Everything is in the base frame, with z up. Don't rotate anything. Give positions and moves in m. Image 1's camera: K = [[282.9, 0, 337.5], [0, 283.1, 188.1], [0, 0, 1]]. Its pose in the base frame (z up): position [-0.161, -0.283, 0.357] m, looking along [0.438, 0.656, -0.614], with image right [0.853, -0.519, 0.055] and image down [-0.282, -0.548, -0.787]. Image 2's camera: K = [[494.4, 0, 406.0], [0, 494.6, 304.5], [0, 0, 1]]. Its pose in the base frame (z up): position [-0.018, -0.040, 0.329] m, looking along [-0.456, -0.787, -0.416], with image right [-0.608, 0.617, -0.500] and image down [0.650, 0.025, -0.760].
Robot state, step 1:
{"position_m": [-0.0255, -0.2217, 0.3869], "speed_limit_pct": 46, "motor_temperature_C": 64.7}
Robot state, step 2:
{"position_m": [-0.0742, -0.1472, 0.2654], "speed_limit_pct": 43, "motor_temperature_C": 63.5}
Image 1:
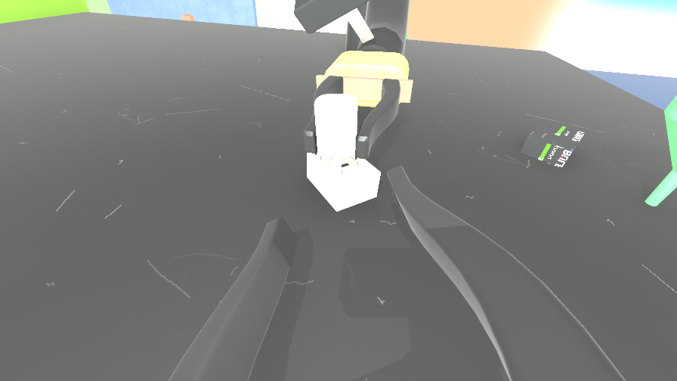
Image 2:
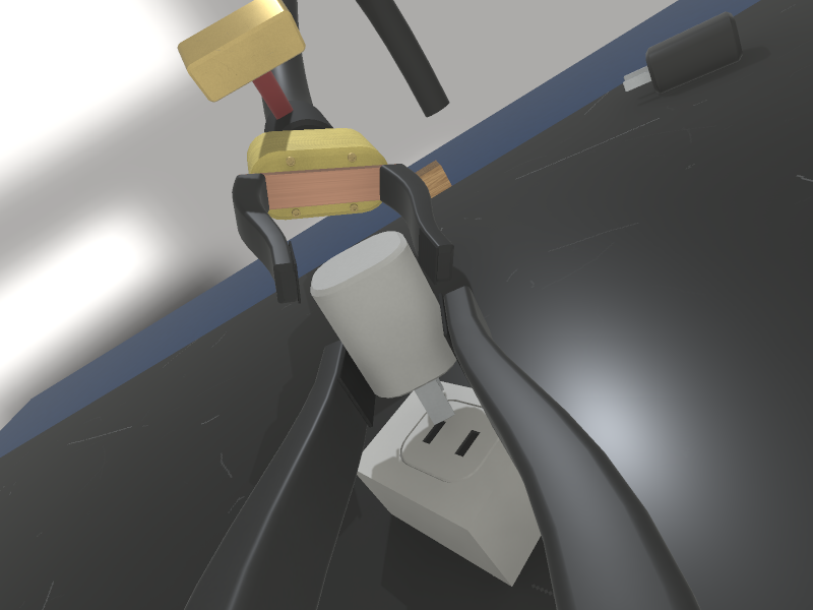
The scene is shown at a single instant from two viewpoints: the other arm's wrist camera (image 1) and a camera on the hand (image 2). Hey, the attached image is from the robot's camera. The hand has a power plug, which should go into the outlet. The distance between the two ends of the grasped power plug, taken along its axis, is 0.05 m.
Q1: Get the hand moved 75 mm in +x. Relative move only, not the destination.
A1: [0.0750, 0.0000, 0.0000]

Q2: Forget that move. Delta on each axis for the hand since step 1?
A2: [-0.0487, 0.0745, -0.1215]

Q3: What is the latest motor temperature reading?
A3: 63.5 C

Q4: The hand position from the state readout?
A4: [-0.0742, -0.1472, 0.2654]
